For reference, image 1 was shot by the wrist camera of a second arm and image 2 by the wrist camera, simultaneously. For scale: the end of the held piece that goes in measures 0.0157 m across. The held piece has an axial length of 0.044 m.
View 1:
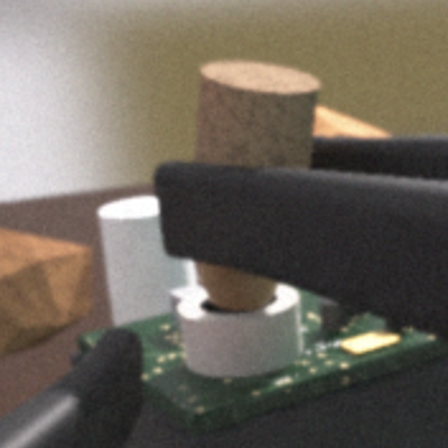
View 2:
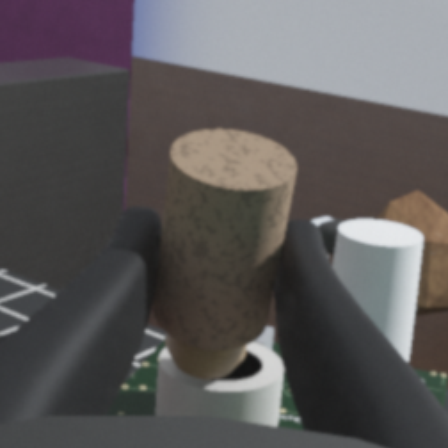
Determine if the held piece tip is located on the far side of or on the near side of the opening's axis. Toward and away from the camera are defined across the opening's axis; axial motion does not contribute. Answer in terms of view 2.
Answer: near side

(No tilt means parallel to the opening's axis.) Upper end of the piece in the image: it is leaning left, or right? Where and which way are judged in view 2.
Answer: right

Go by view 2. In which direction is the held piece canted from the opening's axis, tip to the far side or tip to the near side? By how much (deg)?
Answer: 14° to the far side

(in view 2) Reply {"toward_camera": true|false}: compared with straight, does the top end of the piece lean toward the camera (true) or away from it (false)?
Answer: {"toward_camera": true}

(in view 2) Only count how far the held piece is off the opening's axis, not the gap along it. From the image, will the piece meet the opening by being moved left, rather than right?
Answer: No

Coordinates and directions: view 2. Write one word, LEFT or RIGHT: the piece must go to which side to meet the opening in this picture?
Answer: RIGHT
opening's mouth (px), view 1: (238, 301)
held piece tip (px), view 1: (237, 297)
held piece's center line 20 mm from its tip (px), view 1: (247, 203)
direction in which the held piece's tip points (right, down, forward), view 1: [-0.14, 0.87, 0.47]
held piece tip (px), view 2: (203, 358)
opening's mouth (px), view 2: (221, 362)
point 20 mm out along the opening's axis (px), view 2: (229, 268)
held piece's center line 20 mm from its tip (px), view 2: (216, 274)
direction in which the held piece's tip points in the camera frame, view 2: [-0.14, 0.84, 0.53]
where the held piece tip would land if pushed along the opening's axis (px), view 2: (203, 369)
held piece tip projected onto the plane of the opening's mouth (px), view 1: (239, 308)
